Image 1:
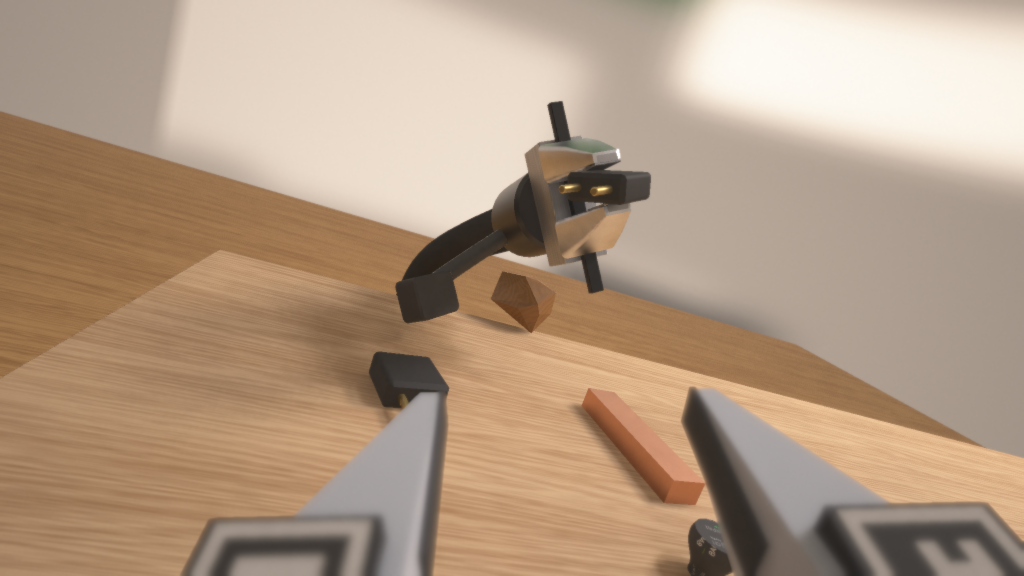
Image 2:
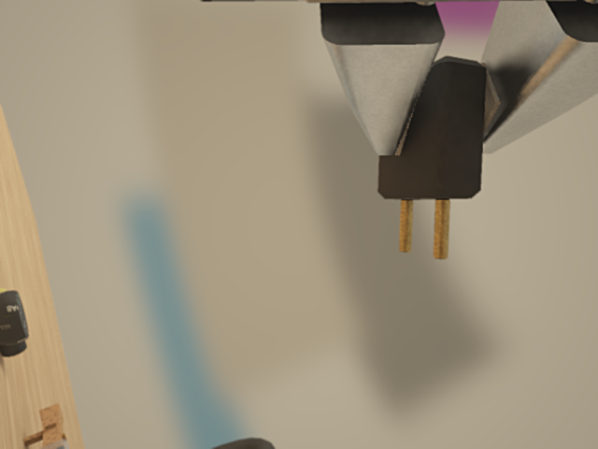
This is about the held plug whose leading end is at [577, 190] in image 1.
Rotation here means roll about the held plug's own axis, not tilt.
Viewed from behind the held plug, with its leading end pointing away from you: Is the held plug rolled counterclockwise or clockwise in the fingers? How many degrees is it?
19 degrees counterclockwise
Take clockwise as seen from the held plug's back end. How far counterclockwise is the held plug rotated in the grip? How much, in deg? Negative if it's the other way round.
19
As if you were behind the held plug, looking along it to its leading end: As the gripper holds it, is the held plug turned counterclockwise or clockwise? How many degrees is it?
19 degrees counterclockwise
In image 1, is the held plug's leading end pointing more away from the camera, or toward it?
toward
